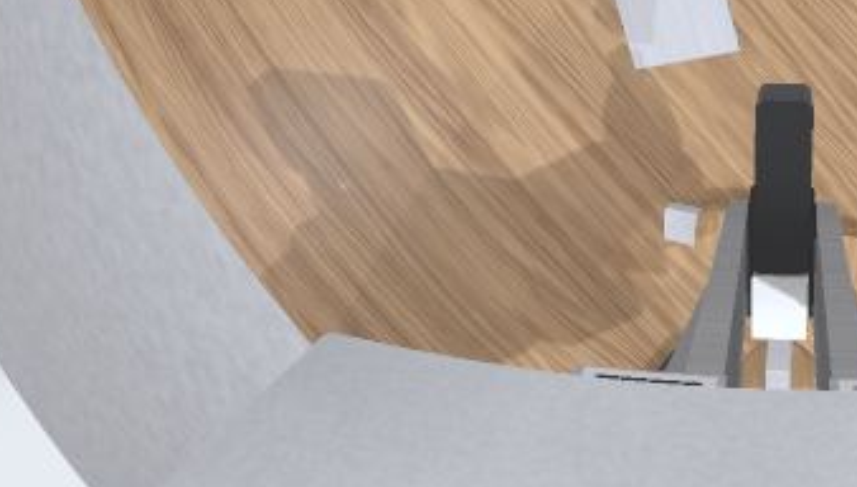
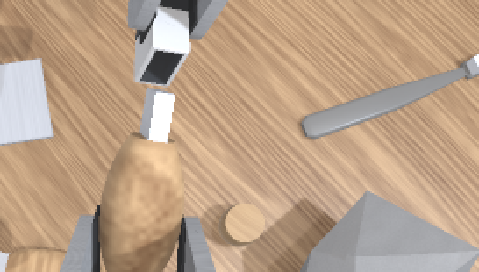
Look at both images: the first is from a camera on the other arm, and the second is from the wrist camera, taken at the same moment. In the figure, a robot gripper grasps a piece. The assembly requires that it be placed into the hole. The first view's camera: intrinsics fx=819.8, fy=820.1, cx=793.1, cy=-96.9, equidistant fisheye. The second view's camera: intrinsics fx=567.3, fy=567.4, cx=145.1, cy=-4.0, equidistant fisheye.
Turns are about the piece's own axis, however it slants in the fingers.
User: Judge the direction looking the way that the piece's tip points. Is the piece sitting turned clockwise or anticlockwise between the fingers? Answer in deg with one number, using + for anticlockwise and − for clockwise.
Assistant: -10

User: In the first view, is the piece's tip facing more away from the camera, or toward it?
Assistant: toward

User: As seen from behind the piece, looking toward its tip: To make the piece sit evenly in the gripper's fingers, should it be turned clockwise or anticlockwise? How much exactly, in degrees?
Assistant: anticlockwise, 10°

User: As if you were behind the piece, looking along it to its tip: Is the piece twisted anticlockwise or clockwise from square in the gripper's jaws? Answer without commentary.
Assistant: clockwise

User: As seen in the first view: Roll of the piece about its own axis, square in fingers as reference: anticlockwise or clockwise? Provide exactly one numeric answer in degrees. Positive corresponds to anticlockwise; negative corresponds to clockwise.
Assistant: 10
